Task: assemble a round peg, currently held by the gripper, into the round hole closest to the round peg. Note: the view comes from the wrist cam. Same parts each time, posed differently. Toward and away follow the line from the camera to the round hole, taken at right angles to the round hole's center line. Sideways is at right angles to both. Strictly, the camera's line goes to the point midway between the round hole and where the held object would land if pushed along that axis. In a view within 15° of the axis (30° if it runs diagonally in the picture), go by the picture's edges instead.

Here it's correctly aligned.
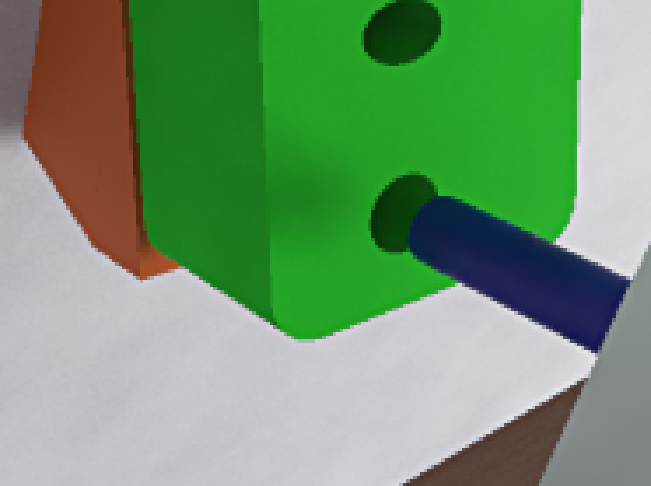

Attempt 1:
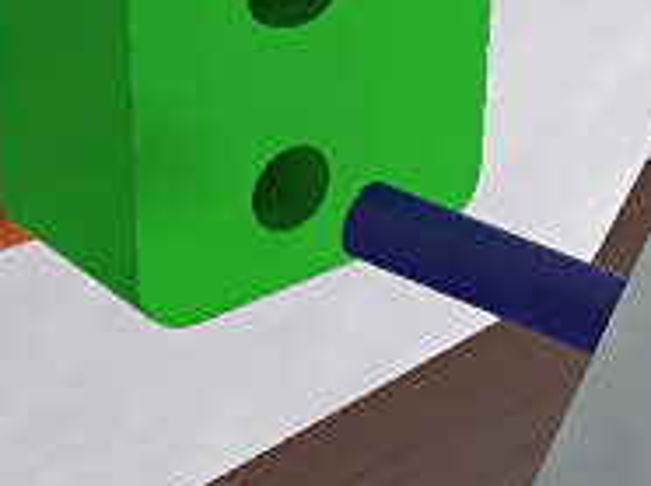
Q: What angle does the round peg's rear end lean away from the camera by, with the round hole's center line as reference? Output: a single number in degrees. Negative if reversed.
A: 17
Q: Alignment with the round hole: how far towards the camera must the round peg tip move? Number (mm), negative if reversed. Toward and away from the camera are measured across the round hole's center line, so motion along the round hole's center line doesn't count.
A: 1.4
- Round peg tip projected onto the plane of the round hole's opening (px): (305, 185)
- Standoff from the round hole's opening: 10.2 mm

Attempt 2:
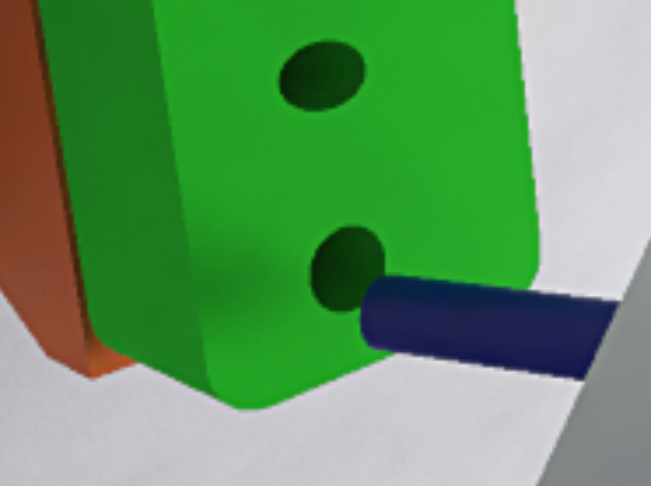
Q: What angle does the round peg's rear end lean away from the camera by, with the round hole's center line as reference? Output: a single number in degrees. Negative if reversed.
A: 14
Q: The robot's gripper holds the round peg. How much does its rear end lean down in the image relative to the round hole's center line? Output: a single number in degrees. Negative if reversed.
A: -8
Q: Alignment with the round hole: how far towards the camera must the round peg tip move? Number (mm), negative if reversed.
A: 1.6
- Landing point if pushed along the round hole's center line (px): (349, 300)
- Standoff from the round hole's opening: 7.0 mm

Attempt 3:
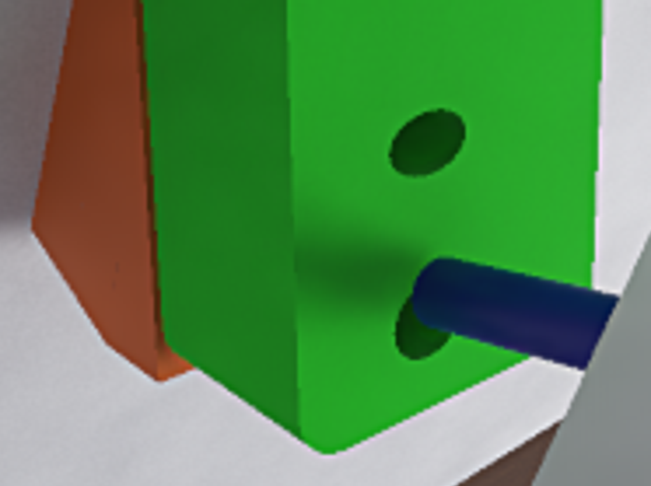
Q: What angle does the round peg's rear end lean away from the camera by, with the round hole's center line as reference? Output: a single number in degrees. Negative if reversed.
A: -8
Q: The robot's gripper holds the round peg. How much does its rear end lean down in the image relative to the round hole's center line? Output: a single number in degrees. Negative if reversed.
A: -8
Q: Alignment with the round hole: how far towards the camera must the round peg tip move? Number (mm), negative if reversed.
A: -2.7
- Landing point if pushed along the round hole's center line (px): (429, 286)
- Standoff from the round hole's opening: 2.2 mm

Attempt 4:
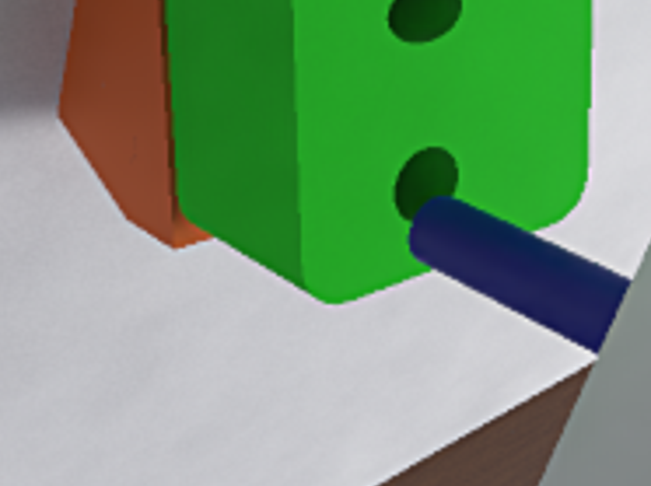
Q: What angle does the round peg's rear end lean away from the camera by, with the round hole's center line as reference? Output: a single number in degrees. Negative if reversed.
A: 0
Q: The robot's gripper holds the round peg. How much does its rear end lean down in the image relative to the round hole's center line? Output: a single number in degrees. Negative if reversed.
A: 0
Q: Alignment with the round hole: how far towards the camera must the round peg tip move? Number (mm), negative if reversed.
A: -5.2
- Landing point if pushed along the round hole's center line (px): (382, 202)
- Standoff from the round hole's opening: 10.8 mm

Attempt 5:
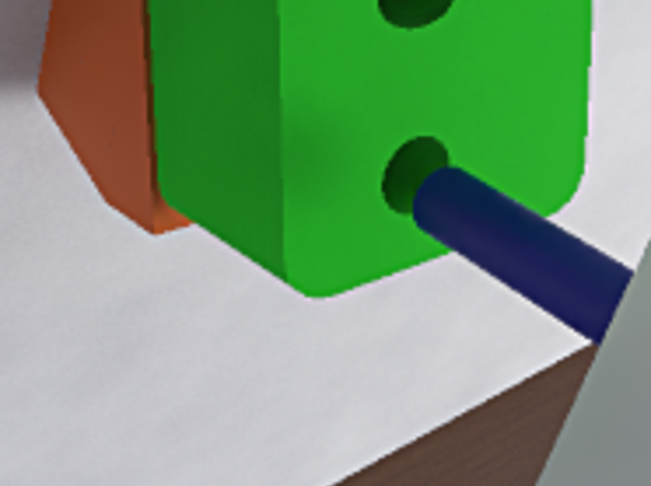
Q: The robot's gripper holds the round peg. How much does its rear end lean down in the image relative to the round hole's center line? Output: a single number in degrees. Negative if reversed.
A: 3
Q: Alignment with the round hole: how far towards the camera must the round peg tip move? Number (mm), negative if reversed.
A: -1.4
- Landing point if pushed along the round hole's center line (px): (404, 179)
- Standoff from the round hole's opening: 7.3 mm

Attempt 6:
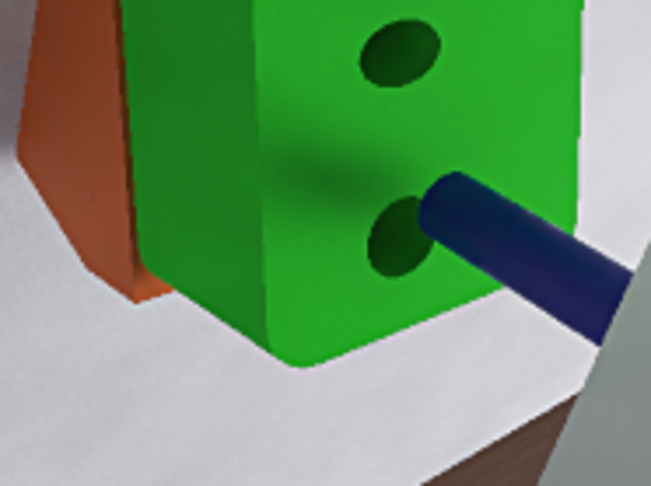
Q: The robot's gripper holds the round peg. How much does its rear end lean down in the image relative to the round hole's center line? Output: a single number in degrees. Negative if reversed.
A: 4
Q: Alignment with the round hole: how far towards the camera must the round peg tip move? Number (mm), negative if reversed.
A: 0.4
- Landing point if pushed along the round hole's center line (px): (428, 195)
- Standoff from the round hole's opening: 3.8 mm

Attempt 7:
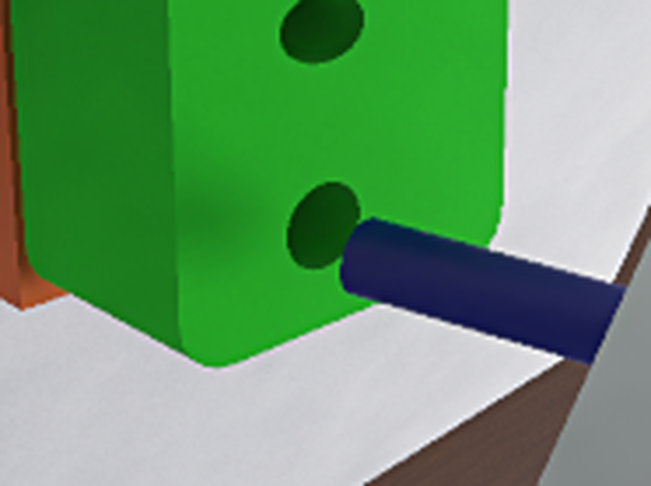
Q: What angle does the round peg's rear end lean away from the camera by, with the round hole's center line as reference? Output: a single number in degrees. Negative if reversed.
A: 14
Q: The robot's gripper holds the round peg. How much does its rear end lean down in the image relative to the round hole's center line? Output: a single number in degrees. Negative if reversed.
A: -6
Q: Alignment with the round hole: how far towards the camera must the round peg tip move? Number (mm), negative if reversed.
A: 0.0
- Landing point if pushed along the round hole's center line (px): (318, 237)
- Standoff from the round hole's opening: 7.2 mm
